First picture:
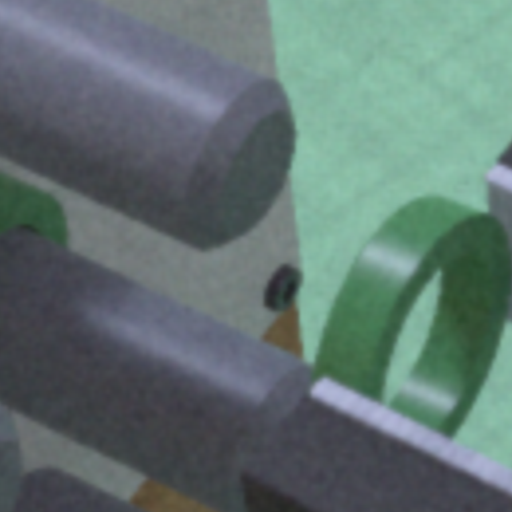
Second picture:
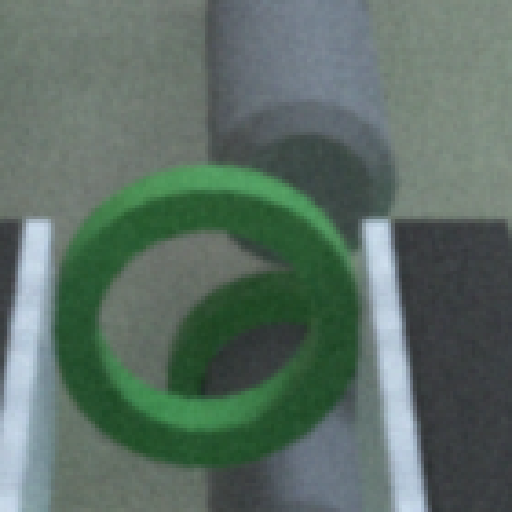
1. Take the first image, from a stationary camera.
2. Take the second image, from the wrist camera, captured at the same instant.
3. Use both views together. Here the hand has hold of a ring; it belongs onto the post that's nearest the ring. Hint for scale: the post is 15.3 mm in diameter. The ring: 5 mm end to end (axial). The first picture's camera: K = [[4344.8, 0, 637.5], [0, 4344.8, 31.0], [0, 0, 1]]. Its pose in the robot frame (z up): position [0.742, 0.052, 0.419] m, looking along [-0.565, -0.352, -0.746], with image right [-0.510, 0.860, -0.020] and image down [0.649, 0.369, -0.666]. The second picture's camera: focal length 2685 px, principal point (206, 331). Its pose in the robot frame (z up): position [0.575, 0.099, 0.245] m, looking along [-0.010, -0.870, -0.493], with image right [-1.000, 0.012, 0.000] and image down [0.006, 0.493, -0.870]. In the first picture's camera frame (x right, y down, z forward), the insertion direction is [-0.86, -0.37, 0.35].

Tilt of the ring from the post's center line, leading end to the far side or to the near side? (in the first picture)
far side

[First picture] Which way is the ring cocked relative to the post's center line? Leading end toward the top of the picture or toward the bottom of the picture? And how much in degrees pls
down, 3 degrees

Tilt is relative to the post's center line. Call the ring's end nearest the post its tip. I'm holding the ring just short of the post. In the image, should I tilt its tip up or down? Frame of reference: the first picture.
Up

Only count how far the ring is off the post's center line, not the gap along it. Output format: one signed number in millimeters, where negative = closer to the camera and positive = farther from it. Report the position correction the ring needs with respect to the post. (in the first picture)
4.3

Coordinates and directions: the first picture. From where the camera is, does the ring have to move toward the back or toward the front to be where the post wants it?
back
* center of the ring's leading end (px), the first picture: (386, 329)
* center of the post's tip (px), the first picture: (257, 174)
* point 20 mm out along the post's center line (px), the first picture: (465, 269)
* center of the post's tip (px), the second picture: (304, 196)
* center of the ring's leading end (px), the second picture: (205, 304)
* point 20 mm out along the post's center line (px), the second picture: (315, 317)
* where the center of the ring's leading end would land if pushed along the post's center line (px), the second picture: (203, 197)
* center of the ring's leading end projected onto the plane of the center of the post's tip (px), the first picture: (201, 242)
